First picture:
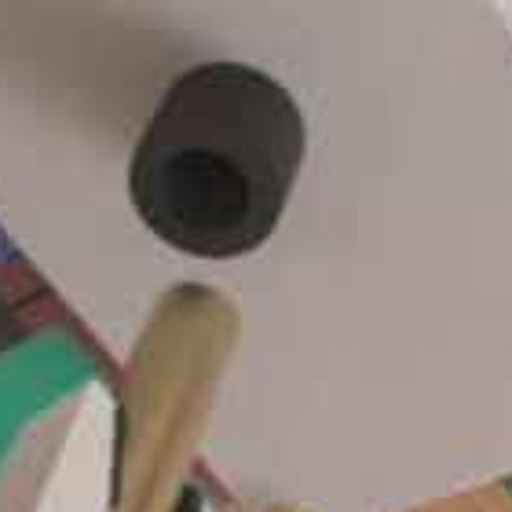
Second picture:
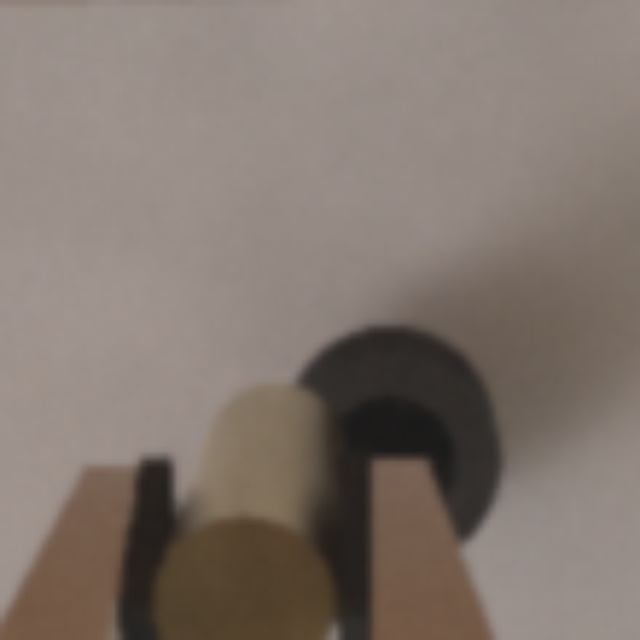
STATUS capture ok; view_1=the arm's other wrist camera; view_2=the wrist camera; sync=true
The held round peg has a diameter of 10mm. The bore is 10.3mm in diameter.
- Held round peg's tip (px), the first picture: [196, 321]
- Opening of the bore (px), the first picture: [204, 191]
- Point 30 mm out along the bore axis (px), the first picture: [122, 367]
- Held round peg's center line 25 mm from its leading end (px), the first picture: [128, 480]
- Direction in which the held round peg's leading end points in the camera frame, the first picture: [0.28, -0.73, 0.63]
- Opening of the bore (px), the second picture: [389, 463]
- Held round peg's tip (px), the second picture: [275, 452]
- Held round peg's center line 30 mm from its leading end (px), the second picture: [252, 564]
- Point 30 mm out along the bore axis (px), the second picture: [390, 568]
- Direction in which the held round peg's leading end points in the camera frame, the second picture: [0.04, -0.32, 0.95]
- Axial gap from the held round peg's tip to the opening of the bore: 11.2 mm
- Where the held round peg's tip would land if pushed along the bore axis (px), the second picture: [282, 420]
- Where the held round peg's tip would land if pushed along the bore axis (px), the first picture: [222, 260]
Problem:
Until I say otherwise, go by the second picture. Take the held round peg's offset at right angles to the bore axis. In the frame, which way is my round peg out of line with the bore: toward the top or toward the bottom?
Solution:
top
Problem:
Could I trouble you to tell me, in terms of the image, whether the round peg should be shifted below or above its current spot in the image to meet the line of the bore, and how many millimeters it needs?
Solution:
Below, 3.2 mm
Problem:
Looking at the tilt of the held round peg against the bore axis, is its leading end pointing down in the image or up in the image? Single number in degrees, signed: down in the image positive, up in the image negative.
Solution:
0
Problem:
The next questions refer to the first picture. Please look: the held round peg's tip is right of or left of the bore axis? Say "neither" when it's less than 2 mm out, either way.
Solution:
Right
